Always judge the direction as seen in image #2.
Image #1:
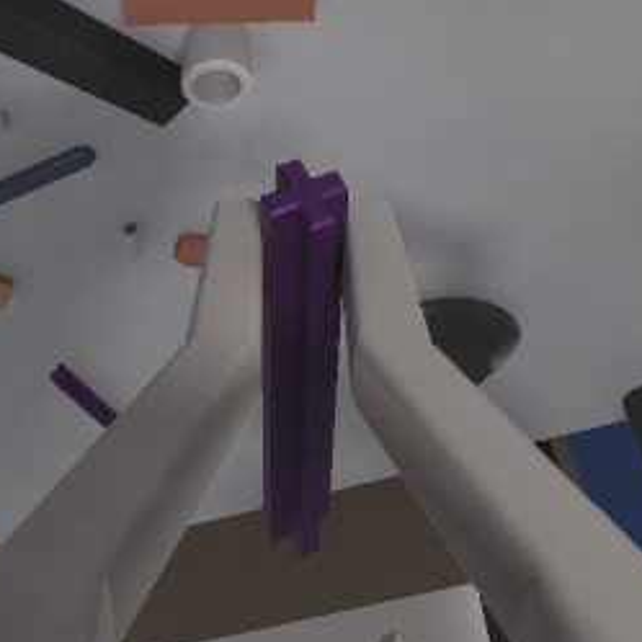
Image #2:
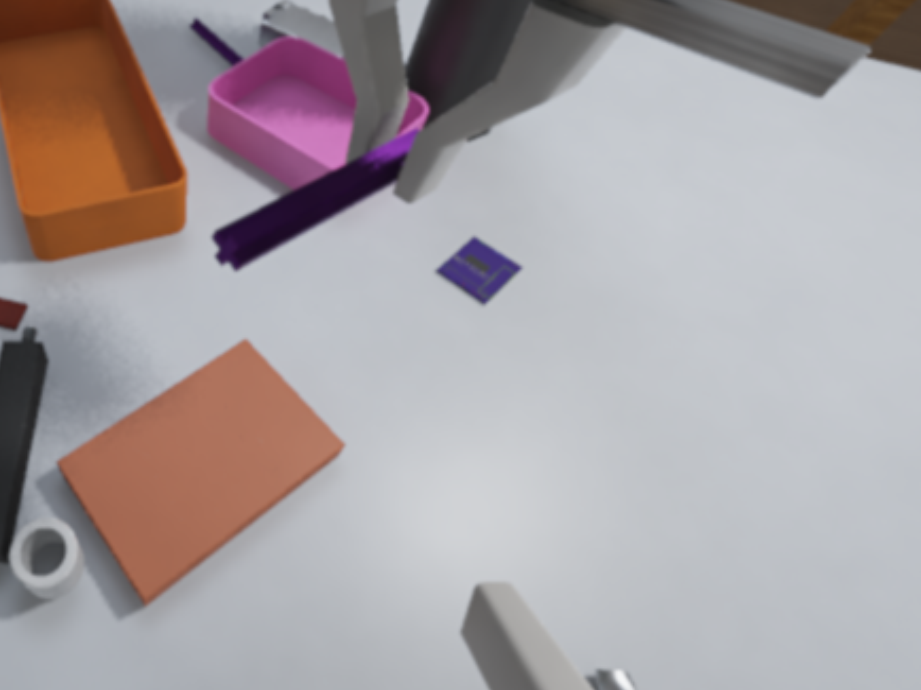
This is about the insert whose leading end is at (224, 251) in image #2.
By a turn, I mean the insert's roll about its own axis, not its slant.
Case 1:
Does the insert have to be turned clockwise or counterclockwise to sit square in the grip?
counterclockwise
